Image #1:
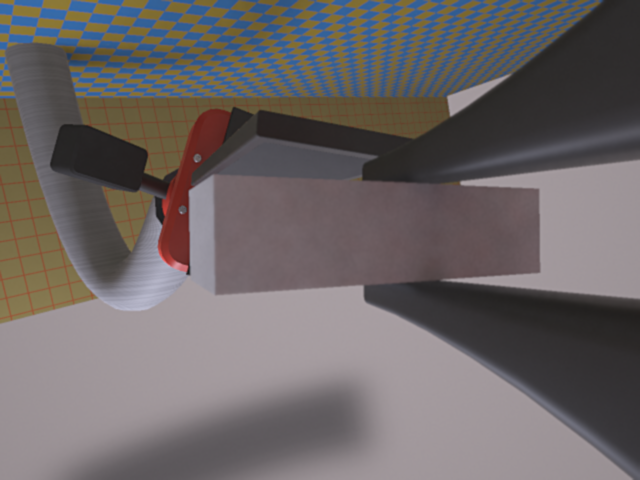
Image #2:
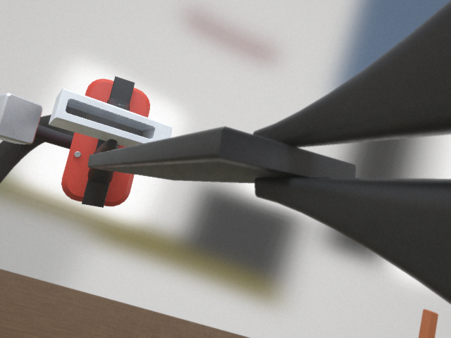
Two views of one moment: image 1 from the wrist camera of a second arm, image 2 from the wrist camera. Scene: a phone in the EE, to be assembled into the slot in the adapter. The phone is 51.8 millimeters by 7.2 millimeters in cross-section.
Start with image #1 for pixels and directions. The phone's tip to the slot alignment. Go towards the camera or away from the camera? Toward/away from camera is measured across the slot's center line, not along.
towards

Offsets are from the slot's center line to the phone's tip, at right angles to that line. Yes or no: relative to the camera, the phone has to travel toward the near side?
Yes

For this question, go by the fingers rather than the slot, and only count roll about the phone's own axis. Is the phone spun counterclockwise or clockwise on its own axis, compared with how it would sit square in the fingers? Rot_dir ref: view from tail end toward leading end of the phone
clockwise

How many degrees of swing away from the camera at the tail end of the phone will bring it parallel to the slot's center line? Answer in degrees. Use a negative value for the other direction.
0

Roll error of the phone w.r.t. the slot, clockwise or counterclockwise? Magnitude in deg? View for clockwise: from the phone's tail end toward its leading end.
counterclockwise, 5°

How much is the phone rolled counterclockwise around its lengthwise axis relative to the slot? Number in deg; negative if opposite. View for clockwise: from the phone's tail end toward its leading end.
5
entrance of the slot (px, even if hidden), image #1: (323, 233)
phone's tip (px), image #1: (346, 138)
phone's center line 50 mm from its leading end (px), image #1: (286, 164)
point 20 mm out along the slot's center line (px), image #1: (293, 234)
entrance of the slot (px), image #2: (113, 120)
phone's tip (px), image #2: (135, 168)
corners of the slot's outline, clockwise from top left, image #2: (68, 98), (155, 127), (152, 139), (64, 112)
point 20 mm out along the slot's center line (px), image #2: (124, 115)
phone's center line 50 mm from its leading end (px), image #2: (174, 166)
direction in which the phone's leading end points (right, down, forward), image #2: [-0.59, 0.02, 0.81]
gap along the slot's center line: 16 mm
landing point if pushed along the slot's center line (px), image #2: (126, 168)
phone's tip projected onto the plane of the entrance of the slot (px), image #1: (375, 125)
